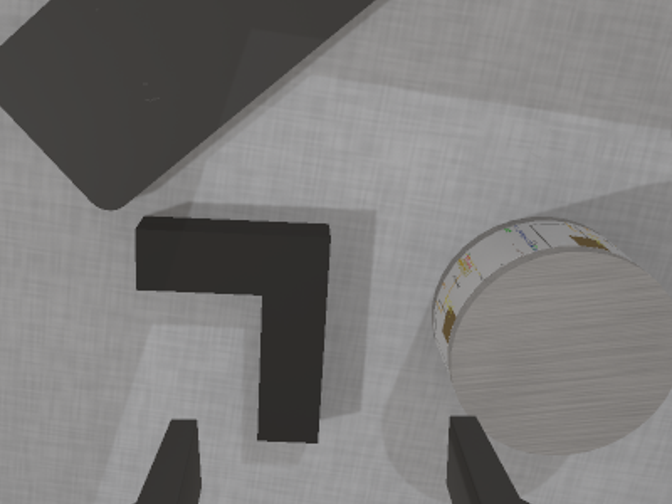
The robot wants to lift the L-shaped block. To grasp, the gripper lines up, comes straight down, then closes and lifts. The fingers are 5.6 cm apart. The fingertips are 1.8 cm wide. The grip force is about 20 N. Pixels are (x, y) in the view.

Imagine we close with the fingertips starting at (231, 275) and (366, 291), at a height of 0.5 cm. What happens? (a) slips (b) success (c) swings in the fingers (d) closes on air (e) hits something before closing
e
